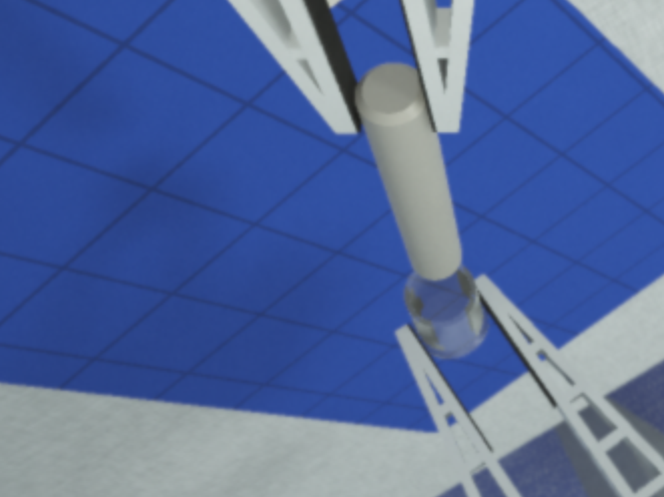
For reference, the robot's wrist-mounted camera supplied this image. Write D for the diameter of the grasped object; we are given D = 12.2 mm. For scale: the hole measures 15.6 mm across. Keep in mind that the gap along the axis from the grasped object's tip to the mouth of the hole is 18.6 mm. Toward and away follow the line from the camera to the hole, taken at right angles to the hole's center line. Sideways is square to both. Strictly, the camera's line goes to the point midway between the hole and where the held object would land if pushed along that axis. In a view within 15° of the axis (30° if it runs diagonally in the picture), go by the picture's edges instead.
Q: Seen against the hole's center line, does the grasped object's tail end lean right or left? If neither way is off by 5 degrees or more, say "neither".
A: neither
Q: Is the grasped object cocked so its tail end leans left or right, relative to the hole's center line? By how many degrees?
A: right, 1.1 degrees
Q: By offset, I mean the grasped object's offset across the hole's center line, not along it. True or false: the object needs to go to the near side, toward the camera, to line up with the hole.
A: True
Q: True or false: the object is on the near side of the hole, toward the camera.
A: False
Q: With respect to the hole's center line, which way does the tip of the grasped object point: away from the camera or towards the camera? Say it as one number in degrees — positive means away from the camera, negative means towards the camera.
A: 0.4
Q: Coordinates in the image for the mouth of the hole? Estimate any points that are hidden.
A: (440, 292)
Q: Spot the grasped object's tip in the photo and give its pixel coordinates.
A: (436, 258)
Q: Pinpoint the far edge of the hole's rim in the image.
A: (431, 265)
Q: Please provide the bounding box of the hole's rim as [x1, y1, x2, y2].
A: [409, 264, 470, 321]
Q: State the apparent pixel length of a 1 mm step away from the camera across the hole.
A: 3.7
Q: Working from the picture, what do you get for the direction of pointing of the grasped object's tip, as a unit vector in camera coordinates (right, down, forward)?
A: [-0.02, 0.41, 0.91]
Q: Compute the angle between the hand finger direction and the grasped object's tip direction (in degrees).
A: 1.2 degrees
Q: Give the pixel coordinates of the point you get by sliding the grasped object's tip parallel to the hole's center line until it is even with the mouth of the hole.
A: (445, 284)
